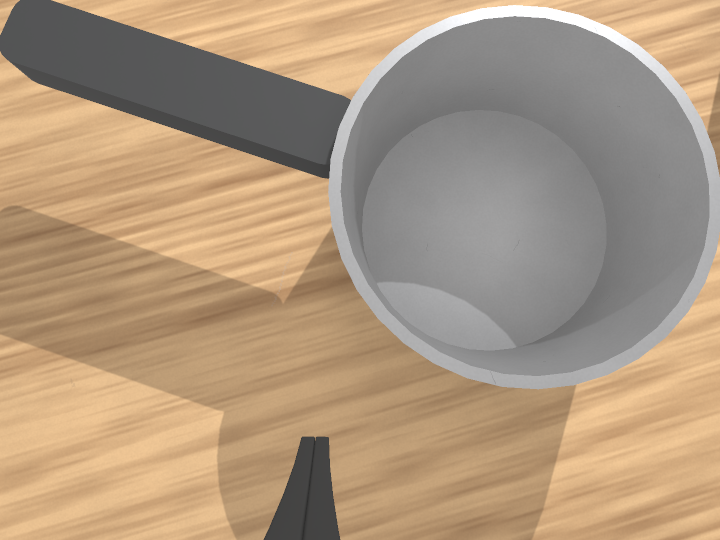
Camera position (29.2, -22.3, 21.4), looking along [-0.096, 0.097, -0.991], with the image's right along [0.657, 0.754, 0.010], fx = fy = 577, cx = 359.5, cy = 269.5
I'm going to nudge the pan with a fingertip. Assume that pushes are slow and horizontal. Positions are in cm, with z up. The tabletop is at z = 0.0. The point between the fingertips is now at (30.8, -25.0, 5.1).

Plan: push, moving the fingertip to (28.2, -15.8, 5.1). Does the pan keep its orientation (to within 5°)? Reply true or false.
true
